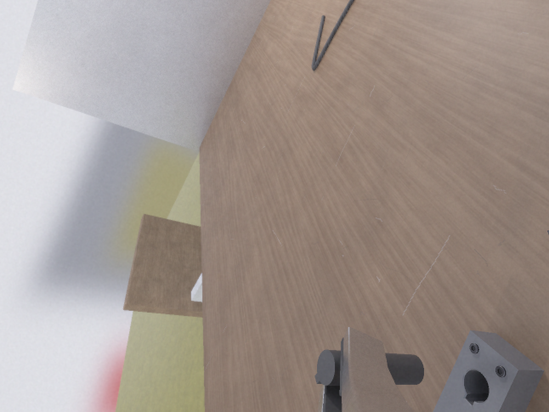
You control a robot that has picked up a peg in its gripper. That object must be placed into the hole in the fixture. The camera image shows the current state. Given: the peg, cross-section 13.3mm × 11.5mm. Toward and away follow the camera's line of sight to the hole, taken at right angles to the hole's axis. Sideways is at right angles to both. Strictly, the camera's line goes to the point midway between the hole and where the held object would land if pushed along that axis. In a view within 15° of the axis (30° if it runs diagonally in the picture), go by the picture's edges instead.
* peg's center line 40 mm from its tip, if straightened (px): [343, 367]
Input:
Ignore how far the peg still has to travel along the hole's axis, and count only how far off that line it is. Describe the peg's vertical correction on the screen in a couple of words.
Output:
Move it down
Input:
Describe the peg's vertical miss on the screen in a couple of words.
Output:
Too far up
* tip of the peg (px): [413, 369]
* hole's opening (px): [475, 386]
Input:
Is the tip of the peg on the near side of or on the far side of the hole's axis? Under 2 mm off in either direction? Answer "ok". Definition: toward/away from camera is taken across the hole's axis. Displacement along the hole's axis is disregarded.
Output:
far side
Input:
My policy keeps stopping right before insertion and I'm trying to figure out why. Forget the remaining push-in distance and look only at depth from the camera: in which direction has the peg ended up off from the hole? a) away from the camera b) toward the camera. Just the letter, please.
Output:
a
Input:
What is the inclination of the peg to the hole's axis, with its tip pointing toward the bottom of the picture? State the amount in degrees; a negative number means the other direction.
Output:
0
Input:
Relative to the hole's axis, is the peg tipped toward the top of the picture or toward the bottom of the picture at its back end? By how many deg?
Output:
0°
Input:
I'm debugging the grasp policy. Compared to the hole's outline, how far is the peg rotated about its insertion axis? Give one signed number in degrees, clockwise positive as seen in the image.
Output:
16°
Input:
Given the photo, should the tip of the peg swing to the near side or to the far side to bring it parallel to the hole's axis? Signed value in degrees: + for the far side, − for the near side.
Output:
0
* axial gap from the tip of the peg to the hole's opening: 27 mm
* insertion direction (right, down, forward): [0.80, 0.32, 0.50]
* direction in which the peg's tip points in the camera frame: [0.80, 0.32, 0.50]
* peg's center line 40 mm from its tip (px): [343, 367]
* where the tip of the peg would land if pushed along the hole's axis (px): [452, 370]
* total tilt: 0°
